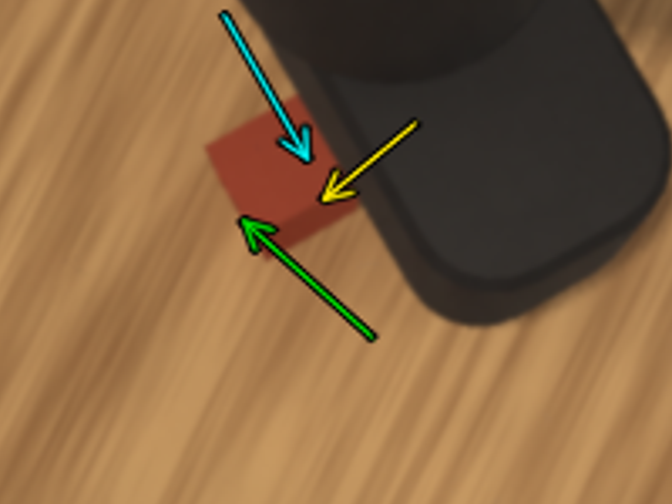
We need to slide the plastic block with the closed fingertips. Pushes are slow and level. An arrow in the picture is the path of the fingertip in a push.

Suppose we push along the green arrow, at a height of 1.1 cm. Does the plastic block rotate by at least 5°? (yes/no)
yes
